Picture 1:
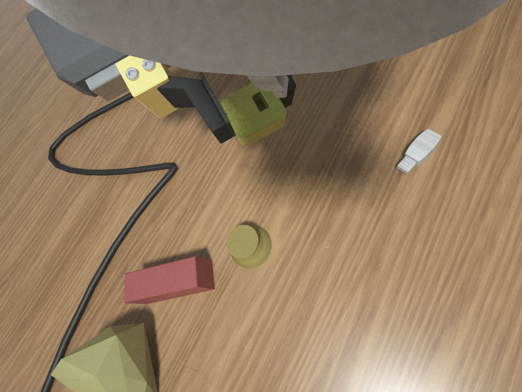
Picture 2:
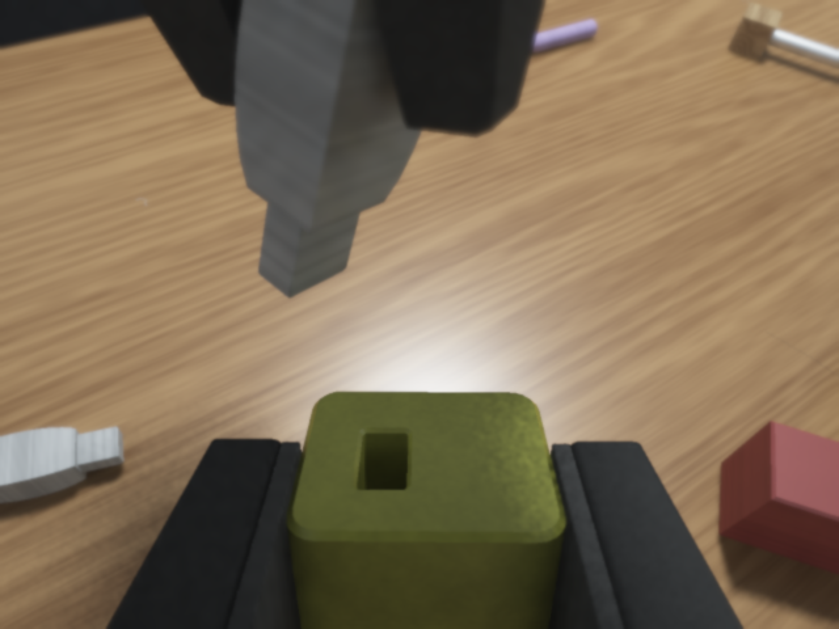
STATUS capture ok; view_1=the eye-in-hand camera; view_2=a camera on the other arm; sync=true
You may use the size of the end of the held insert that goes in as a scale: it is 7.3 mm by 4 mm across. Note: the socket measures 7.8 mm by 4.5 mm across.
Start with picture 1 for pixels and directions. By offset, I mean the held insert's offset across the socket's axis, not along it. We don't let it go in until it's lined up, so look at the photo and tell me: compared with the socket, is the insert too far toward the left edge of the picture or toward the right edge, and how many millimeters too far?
Toward the right edge, 8.9 mm

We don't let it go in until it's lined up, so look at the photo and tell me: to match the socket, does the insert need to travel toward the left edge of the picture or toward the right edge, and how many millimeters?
Toward the left edge, 8.9 mm

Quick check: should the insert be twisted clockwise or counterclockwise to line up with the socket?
counterclockwise

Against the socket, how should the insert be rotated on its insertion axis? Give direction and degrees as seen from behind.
Anticlockwise 36°

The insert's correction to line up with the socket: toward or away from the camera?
Away

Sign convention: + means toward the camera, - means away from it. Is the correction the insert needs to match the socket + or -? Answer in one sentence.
The correction is -.

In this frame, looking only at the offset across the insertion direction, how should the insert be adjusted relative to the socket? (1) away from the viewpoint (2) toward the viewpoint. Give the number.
1

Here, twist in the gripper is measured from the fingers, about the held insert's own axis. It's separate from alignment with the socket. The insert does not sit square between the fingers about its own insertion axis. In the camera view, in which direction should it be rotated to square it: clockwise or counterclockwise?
Counterclockwise

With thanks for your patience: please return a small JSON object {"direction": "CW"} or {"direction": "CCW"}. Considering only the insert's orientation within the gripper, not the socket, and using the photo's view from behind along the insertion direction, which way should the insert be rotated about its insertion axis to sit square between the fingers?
{"direction": "CCW"}

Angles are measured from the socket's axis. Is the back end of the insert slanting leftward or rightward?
It slants leftward.

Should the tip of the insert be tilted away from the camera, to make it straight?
Yes
